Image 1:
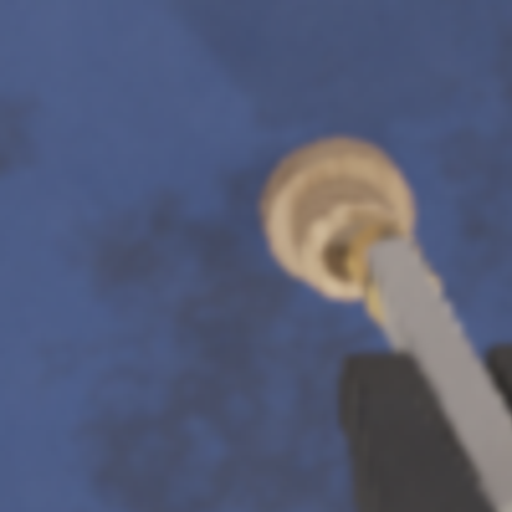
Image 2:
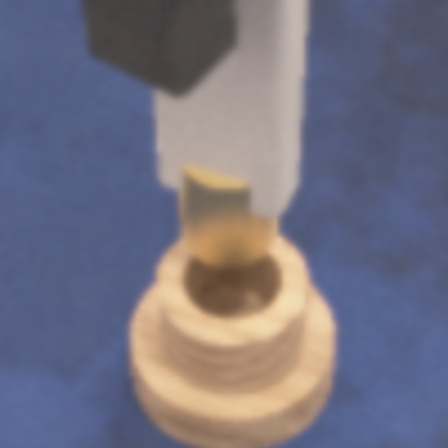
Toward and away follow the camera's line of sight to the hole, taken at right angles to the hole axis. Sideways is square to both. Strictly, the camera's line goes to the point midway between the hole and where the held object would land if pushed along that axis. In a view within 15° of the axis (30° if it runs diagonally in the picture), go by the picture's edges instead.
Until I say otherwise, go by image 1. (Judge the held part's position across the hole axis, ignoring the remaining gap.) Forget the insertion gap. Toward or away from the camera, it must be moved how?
Away from the camera
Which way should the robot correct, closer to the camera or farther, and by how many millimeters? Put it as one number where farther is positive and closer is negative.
+1 mm
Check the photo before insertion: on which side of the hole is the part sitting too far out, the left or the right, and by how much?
The right, 2 mm
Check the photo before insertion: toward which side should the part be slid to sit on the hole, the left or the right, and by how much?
The left, 2 mm
